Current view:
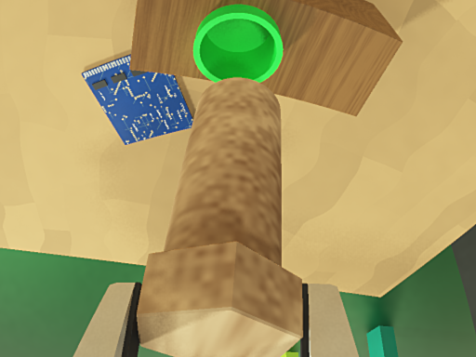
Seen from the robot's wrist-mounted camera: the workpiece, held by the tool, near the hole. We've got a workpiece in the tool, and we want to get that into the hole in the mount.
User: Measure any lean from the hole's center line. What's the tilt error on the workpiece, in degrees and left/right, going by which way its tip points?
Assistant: 4° right
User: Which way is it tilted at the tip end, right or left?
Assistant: right
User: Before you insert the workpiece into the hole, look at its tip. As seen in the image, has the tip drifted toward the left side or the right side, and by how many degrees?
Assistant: The right side, 4 degrees
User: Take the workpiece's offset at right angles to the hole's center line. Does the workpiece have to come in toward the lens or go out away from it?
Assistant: in
